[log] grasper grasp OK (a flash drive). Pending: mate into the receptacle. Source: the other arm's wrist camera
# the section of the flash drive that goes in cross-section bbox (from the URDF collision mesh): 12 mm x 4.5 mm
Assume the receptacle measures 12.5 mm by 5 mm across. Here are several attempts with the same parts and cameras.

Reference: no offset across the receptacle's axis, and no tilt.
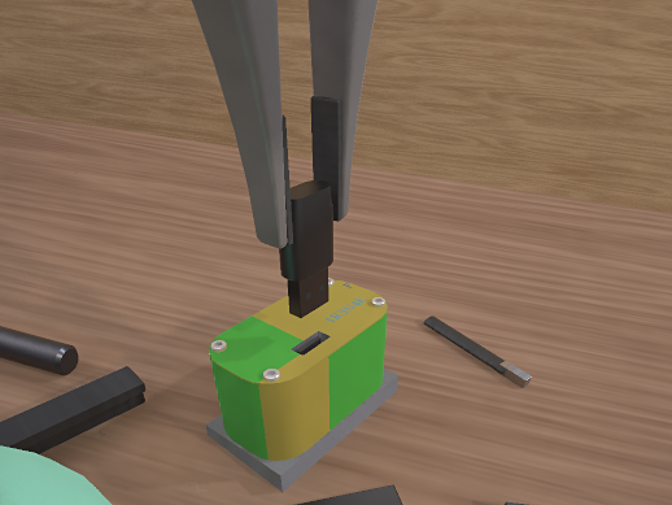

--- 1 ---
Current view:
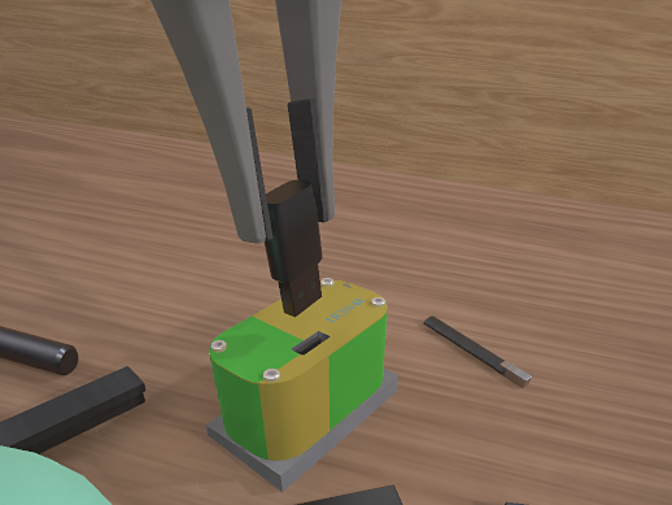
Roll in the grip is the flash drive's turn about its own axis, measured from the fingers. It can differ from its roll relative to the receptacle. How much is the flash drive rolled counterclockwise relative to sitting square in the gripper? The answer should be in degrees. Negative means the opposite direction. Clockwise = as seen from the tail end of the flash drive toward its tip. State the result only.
6
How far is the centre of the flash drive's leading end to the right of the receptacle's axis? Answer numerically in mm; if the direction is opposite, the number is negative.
-2
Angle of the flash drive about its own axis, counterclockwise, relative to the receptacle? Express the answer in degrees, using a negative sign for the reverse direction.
1
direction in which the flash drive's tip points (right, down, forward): [0.10, 0.73, 0.68]

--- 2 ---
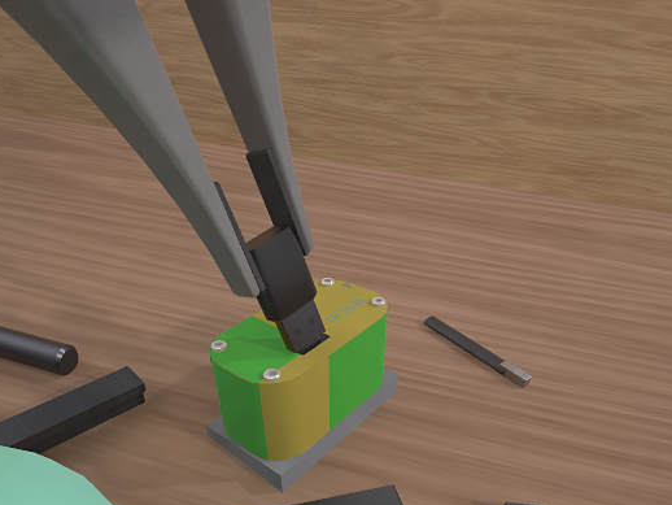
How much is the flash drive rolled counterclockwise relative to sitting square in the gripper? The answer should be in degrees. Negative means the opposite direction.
-12
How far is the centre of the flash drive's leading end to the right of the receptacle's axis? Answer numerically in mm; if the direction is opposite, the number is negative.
-1
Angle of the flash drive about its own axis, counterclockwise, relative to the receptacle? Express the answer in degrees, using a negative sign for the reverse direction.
-10
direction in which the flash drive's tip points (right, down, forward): [0.32, 0.75, 0.58]

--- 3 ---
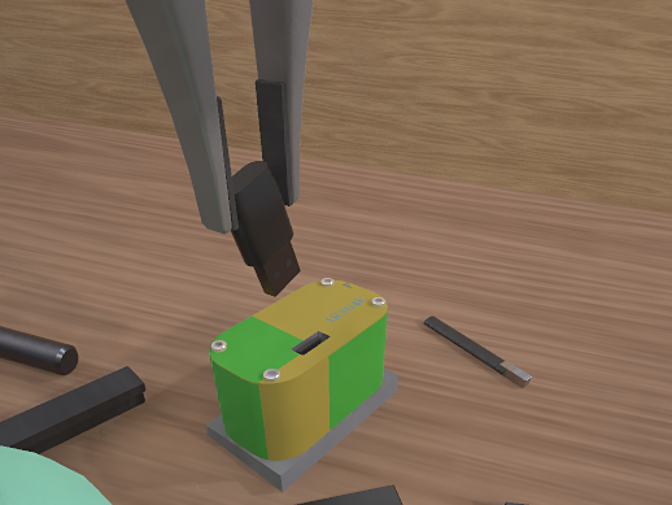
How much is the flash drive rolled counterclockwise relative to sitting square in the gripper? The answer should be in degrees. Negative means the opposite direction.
0
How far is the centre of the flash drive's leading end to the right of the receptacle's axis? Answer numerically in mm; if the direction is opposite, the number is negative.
-7
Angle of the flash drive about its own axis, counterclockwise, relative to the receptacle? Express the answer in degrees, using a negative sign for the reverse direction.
2
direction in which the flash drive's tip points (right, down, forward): [0.23, 0.60, 0.76]

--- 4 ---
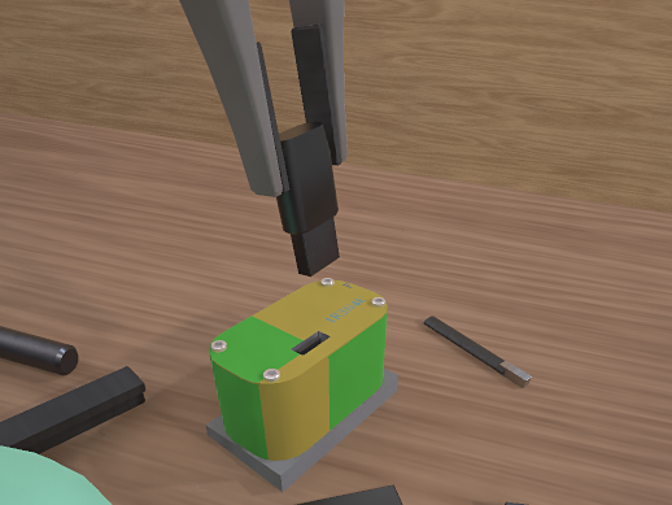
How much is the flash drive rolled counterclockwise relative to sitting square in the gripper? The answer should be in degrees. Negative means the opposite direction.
0
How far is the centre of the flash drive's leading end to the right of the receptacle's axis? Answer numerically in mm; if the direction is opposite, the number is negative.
3
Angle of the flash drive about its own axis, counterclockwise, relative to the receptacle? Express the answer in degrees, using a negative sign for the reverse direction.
0
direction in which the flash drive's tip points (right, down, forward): [0.16, 0.77, 0.62]
